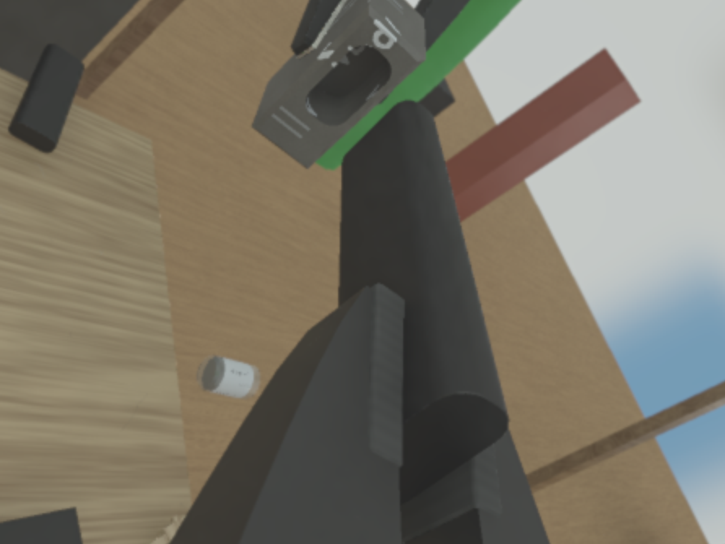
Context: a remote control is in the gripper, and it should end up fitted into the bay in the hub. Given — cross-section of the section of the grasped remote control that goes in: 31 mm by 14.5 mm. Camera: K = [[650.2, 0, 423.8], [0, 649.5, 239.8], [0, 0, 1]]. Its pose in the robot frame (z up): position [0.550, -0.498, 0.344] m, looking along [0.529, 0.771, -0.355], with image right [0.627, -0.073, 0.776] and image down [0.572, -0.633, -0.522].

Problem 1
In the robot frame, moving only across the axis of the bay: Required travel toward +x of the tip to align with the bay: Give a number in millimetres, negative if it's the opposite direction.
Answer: -10.5

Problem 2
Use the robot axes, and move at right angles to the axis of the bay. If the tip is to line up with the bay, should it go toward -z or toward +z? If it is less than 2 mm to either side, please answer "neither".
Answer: -z

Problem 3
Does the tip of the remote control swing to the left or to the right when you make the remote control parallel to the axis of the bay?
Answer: Right

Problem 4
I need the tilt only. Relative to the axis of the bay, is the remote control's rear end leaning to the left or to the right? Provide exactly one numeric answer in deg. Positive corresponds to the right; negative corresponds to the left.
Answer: 3.5

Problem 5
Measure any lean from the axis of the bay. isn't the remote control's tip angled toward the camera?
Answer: no

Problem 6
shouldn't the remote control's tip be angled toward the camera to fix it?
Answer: yes

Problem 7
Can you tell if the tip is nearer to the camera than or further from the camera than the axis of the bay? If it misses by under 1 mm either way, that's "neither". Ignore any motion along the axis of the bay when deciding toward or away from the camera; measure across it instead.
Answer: neither

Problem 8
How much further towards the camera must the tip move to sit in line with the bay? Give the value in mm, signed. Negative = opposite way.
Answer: 0.4

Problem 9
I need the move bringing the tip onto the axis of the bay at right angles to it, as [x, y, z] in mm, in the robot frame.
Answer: [-10.5, 0.7, -9.0]

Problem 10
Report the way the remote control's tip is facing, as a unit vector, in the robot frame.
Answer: [0.05, 1.00, -0.06]

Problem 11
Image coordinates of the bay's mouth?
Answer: (347, 87)

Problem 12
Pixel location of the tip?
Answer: (388, 145)

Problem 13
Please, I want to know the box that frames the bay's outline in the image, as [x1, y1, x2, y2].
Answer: [305, 45, 391, 125]

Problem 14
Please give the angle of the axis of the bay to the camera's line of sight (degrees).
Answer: 27.1

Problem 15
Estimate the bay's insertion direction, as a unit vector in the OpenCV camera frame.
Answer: [-0.02, -0.64, 0.77]

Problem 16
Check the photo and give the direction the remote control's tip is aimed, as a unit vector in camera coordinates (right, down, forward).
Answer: [-0.09, -0.57, 0.81]

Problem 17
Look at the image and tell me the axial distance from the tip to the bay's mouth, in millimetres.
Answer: 31.5

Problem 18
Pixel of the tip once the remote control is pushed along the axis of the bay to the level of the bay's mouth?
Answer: (390, 93)

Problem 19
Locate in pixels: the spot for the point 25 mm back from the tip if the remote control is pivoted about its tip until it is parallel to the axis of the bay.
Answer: (385, 196)

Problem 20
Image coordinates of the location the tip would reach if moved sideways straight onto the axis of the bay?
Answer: (339, 138)
